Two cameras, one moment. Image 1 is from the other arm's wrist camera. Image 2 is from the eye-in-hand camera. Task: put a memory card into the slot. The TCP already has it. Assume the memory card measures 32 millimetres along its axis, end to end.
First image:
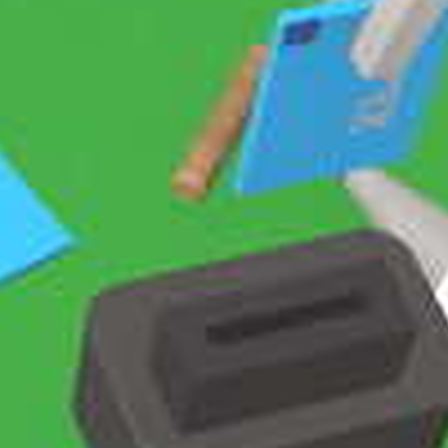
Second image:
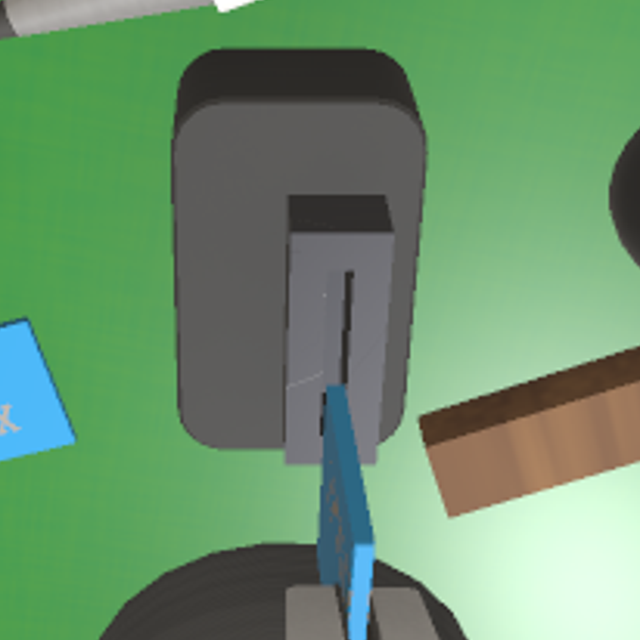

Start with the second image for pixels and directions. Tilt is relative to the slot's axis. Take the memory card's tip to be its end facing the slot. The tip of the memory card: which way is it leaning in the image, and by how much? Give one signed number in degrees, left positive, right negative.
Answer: 2°
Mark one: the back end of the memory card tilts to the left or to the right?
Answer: right
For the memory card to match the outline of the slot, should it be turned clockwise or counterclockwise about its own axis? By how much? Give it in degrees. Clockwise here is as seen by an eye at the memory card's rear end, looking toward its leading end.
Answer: 0°
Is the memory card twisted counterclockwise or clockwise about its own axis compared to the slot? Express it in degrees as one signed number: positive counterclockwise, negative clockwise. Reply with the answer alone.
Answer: 0
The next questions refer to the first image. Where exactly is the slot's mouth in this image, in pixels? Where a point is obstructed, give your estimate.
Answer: [289, 318]
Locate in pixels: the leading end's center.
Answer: [320, 172]
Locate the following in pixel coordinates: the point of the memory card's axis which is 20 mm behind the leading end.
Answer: [353, 68]
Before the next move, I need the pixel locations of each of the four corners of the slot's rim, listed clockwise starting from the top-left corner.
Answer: [203, 328], [365, 290], [374, 308], [212, 347]
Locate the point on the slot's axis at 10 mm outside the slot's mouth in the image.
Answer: [303, 274]
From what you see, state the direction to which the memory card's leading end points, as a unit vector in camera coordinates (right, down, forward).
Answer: [-0.05, 0.47, 0.88]
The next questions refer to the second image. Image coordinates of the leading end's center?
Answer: [329, 471]
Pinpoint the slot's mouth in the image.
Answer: [336, 356]
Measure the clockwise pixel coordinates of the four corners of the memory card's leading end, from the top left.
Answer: [326, 384], [344, 384], [333, 551], [316, 551]
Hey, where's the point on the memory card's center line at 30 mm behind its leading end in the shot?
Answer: [354, 626]
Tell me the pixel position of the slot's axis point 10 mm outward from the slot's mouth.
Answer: [340, 391]
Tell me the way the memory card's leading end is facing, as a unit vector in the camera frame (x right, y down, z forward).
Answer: [-0.04, -0.63, 0.78]
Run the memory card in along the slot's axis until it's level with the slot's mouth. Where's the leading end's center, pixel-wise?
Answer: [319, 360]
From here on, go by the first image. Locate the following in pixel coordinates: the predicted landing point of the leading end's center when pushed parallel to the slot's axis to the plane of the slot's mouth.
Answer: [279, 306]
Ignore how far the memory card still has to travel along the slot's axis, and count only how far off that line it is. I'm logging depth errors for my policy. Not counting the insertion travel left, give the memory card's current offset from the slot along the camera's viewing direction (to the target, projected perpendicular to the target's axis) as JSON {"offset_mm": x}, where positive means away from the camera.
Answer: {"offset_mm": 1.6}
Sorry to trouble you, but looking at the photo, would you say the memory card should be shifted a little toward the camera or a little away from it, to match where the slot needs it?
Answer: toward
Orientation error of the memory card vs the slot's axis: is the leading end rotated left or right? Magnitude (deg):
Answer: Left, 1°
